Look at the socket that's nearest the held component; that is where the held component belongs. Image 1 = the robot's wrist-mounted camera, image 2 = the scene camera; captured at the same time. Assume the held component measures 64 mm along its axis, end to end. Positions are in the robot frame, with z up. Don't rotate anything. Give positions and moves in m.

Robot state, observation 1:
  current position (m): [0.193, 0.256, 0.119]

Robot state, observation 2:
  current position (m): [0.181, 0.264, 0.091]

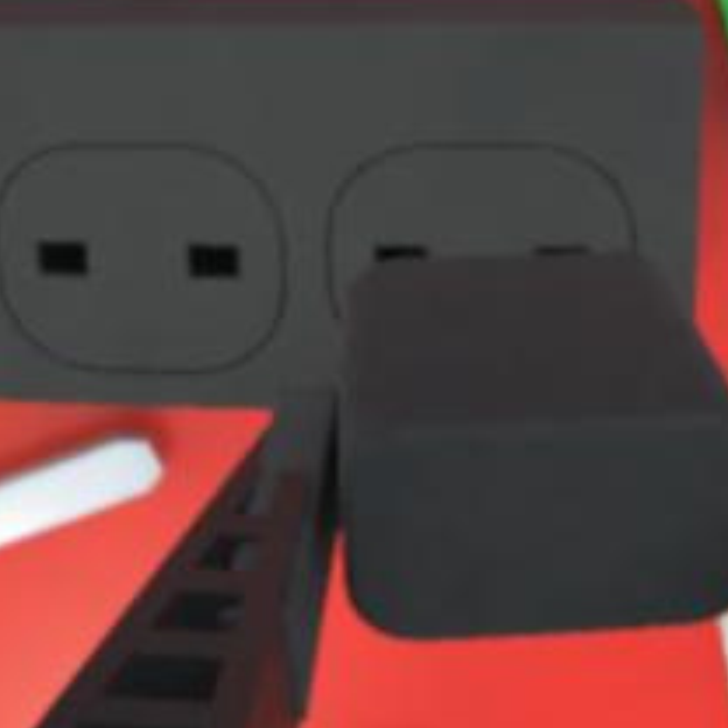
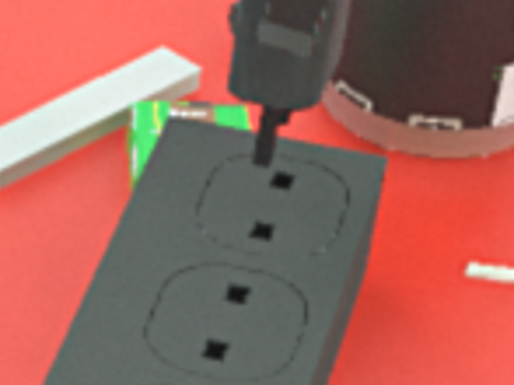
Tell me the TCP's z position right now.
0.091 m
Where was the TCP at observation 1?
[0.193, 0.256, 0.119]
